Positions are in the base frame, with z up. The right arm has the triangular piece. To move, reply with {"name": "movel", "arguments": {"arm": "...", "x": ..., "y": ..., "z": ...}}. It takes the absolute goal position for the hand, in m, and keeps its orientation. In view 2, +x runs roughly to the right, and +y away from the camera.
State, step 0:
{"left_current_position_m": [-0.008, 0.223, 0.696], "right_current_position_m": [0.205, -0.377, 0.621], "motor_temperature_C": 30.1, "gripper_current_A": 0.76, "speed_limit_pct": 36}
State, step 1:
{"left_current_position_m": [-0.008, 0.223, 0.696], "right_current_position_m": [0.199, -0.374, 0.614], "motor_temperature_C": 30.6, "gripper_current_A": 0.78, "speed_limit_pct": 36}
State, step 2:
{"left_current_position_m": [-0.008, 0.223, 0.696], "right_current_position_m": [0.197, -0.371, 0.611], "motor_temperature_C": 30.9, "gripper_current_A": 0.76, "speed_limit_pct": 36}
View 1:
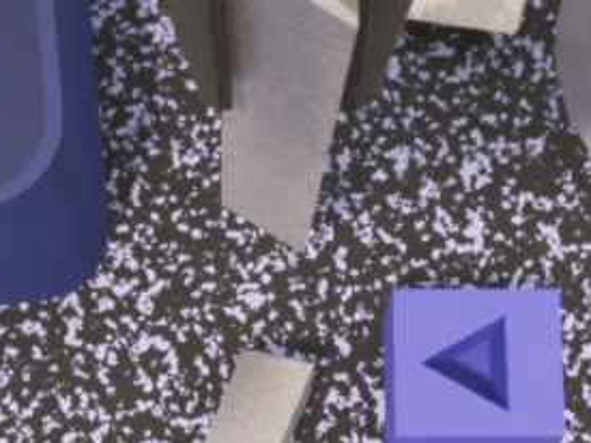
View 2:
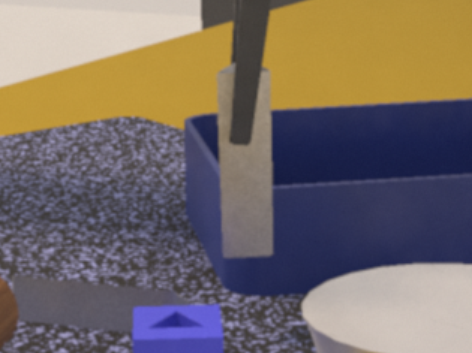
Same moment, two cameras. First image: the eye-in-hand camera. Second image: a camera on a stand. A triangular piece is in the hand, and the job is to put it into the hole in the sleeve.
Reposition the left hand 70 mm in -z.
{"name": "movel", "arguments": {"arm": "left", "x": -0.008, "y": 0.223, "z": 0.626}}
